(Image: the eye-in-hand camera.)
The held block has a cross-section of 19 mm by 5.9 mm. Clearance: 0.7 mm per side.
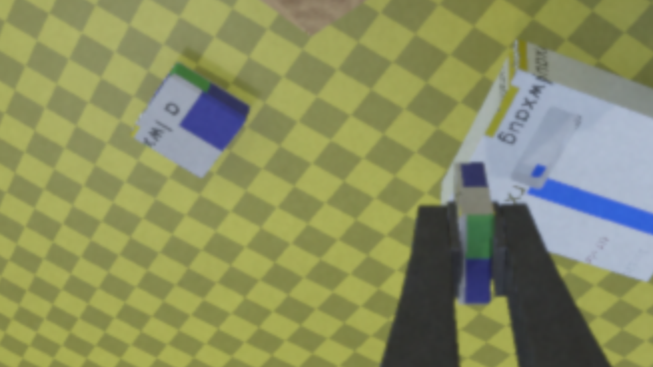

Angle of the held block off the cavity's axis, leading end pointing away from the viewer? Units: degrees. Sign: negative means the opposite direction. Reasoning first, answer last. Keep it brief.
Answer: If it were straight, the held block would be seen about 42° from end-on
It's seen about 29° from end-on
Its rear end leans 42 - 29 = 13° toward the viewer, so its leading end points away from the viewer
Answer: 13

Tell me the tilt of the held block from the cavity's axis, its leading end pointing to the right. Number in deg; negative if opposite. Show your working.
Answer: Leading end at (468, 203)
20 mm back along its center line: (475, 257)
If it were straight, that would be at (464, 276)
The difference has a component of 11.5 px to the right
At about 5.58 px/mm, that's 11.5 / 5.58 = 2.1 mm
Its rear end leans asin(2.1 / 20) = 6° that way, so its leading end points to the left
Answer: -6

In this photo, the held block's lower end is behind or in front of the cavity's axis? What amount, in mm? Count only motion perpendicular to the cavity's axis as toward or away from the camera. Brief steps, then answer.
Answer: Leading end at (468, 203), cavity at (545, 149)
Gap along the axis ≈ 9.9 mm
Pushed straight in, it lands at (469, 171)
Its miss has a component of 21.9 px away from the viewer
Scale that way ≈ 3.84 px/mm
Offset = 21.9 / 3.84 = 5.7 mm
Answer: Behind, 5.7 mm

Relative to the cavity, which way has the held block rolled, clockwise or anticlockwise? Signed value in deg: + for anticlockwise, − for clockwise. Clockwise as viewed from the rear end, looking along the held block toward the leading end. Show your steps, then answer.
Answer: Across its leading end, its midline runs from (455, 203) to (480, 203)
Matched to the cavity, that would run from (456, 199) to (479, 207)
So it's rolled about 21° anticlockwise
Answer: 21
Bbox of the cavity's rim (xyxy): [507, 105, 584, 190]
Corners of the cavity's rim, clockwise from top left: (550, 105), (584, 117), (540, 190), (507, 179)
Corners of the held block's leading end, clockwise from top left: (456, 162), (481, 162), (479, 242), (454, 242)
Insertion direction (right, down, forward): [0.10, -0.55, 0.83]
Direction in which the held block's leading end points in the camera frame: [0.02, -0.36, 0.93]
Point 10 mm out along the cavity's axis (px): (547, 181)
